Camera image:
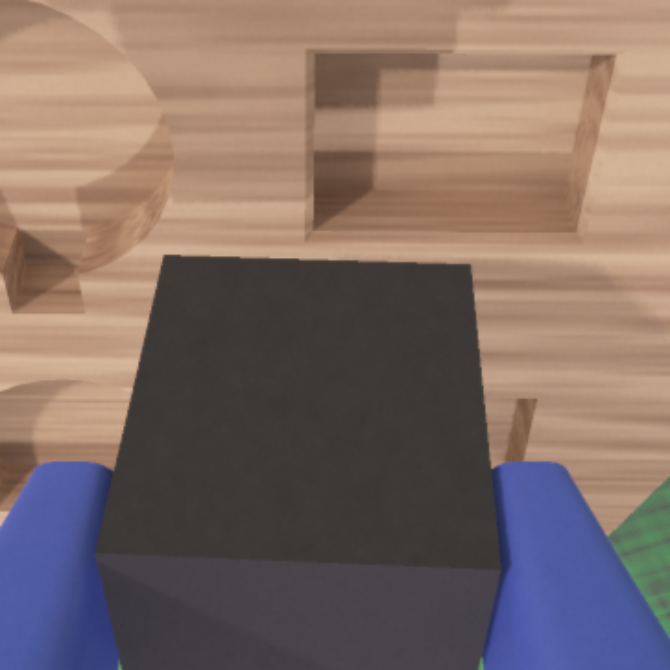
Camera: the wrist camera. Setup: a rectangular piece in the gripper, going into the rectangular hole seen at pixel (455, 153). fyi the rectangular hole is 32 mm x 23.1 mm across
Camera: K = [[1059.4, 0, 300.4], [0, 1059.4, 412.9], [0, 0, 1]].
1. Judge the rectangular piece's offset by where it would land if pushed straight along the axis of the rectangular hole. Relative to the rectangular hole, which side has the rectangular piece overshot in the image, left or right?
Left
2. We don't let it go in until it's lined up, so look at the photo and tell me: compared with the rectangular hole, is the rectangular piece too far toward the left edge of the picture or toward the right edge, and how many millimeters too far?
Toward the left edge, 17 mm
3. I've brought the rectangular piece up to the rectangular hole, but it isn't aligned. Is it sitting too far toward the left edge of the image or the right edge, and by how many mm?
The left edge, 17 mm
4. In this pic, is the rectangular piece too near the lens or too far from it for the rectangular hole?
Too far
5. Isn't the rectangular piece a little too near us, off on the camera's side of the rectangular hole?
No
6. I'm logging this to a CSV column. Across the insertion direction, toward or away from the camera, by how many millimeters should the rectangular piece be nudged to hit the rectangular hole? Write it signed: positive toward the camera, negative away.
8
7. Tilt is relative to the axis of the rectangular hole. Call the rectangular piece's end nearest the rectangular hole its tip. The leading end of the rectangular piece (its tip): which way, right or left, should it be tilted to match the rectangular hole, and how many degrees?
Left, 2°
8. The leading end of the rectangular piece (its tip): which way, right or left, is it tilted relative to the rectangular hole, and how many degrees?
Right, 2°
